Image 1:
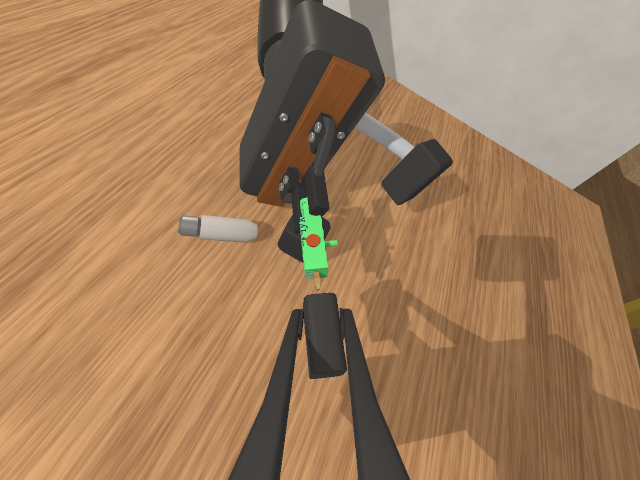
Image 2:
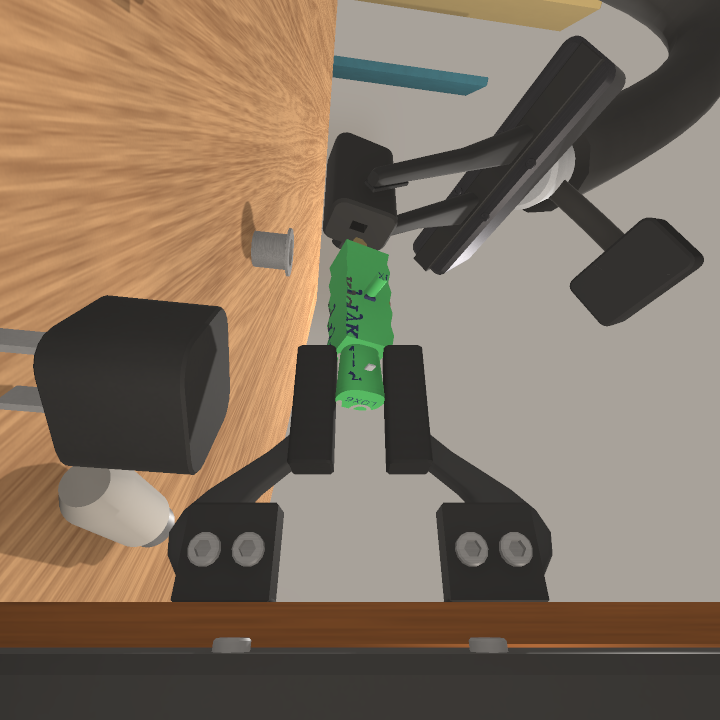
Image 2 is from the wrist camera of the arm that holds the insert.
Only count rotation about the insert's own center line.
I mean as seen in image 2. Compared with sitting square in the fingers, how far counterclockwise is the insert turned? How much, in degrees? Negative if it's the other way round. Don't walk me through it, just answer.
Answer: -26
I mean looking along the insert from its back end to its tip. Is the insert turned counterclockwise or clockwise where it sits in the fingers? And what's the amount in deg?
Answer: 26° clockwise
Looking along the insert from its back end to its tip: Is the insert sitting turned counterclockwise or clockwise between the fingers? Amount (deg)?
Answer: 26° clockwise
